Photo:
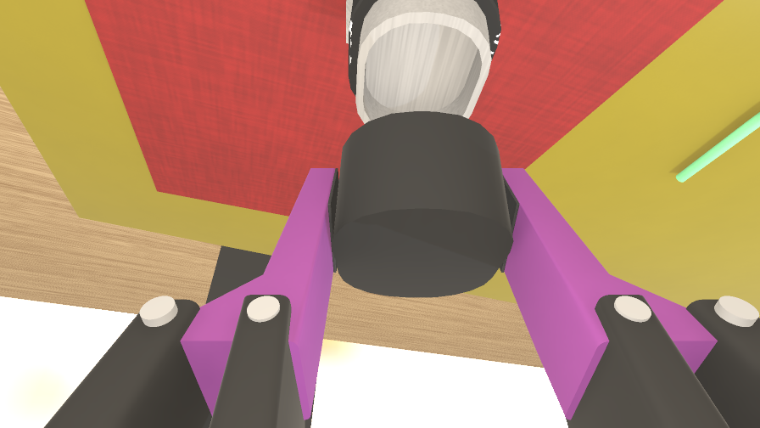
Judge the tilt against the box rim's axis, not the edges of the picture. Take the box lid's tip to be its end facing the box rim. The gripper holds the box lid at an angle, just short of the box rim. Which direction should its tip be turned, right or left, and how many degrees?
Right, 2 degrees
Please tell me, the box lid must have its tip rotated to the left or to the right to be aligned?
To the right.
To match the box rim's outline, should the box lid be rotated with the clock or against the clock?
with
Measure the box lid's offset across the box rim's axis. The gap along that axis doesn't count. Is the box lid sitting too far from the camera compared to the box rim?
Yes
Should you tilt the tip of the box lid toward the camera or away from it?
toward
